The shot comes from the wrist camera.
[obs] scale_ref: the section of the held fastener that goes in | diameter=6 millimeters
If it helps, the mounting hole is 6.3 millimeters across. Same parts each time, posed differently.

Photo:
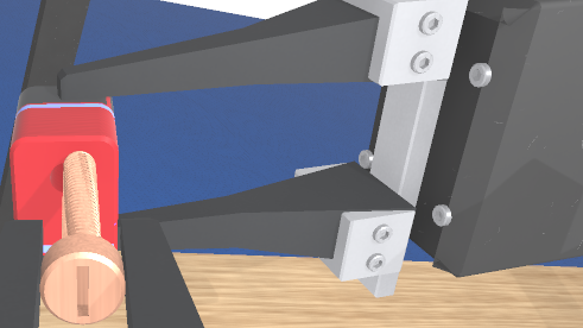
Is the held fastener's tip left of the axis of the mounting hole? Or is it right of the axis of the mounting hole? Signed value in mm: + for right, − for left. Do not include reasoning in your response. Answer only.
2

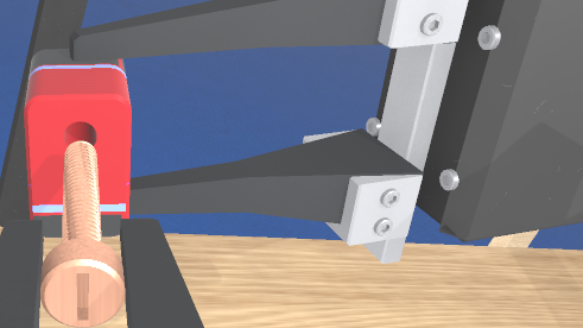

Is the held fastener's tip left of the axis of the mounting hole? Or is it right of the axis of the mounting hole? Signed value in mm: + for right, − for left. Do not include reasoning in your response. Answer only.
0

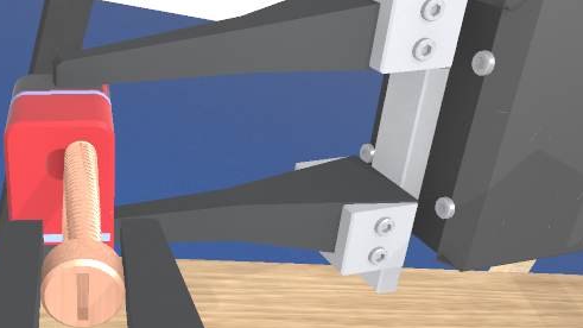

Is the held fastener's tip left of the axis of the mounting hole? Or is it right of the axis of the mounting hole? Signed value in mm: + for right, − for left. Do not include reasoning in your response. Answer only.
3

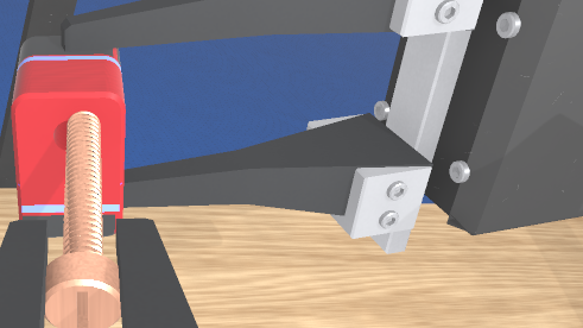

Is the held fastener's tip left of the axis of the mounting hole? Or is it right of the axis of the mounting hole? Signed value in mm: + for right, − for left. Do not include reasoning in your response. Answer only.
2

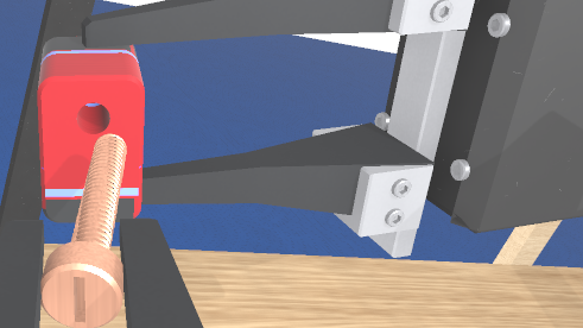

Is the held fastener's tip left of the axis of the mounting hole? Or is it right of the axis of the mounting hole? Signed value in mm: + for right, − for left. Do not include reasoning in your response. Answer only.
3

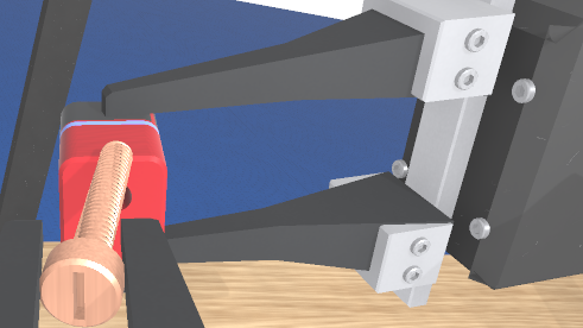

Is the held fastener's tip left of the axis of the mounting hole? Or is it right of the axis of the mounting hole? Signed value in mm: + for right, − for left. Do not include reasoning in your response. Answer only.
1

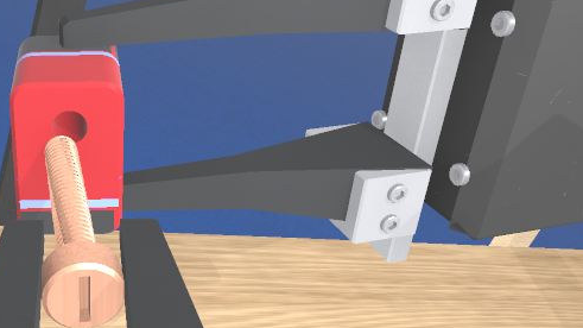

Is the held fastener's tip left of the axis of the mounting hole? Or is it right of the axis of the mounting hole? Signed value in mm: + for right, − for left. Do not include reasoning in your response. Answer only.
-2
